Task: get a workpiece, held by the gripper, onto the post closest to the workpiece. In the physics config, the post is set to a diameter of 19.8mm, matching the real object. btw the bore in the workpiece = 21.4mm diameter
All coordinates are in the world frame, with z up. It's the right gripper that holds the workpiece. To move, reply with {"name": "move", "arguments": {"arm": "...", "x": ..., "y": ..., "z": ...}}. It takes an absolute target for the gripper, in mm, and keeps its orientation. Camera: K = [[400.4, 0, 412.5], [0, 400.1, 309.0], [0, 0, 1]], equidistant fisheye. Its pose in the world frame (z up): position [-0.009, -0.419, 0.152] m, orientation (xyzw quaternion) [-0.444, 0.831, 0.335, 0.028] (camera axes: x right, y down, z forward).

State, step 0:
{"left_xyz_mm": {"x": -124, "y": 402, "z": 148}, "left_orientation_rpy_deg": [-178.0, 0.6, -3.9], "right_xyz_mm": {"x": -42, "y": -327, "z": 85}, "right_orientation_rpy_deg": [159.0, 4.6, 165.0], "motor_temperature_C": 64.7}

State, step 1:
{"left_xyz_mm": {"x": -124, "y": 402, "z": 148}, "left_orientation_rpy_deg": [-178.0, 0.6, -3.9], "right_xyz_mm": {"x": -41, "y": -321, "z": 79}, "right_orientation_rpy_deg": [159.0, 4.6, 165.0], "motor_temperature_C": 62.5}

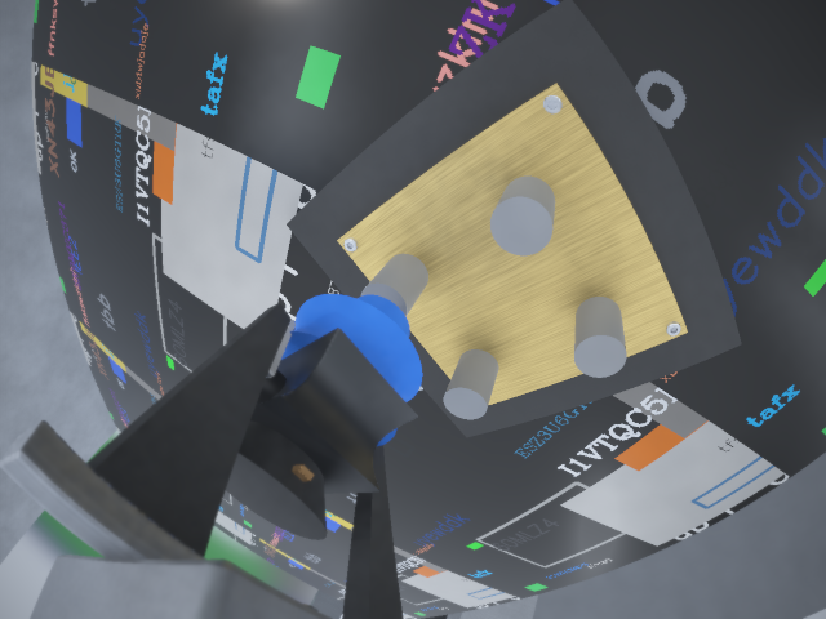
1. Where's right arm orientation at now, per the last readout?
[159.0, 4.6, 165.0]
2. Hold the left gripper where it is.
{"name": "move", "arguments": {"arm": "left", "x": -124, "y": 402, "z": 148}}
